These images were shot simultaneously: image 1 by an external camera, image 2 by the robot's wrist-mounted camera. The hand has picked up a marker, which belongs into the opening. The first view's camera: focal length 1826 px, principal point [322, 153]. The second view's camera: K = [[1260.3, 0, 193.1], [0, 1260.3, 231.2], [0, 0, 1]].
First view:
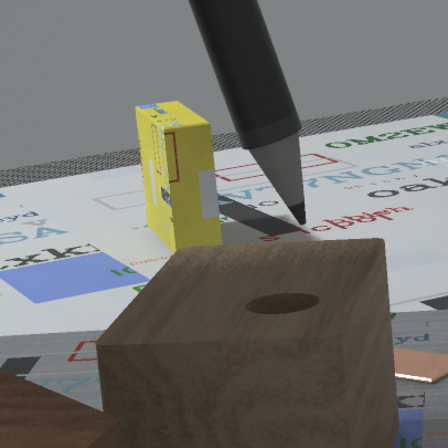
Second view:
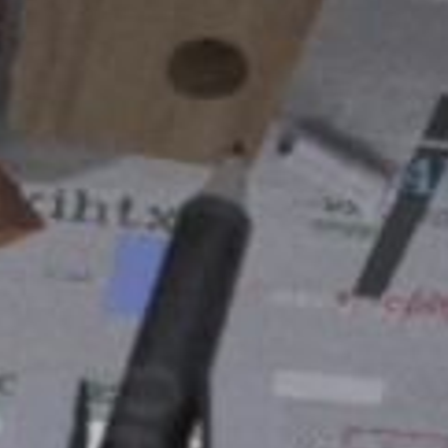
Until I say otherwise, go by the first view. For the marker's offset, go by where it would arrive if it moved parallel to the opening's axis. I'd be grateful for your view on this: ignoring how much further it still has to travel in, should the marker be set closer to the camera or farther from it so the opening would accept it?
farther
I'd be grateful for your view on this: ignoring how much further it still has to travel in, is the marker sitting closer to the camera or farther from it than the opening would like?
closer
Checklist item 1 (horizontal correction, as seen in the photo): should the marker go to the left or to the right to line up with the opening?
Left
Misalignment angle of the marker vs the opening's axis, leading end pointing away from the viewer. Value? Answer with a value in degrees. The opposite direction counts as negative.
+0.7
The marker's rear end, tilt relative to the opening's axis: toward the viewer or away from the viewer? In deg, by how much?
Toward, 0.7°
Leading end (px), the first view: [303, 224]
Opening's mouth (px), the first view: [282, 303]
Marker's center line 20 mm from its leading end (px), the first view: [270, 132]
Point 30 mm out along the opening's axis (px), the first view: [269, 160]
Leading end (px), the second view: [240, 143]
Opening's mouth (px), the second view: [207, 70]
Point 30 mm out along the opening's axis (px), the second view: [210, 190]
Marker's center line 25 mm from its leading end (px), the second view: [206, 249]
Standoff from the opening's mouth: 16.7 mm
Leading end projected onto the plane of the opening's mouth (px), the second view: [237, 79]
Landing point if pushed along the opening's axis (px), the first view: [310, 303]
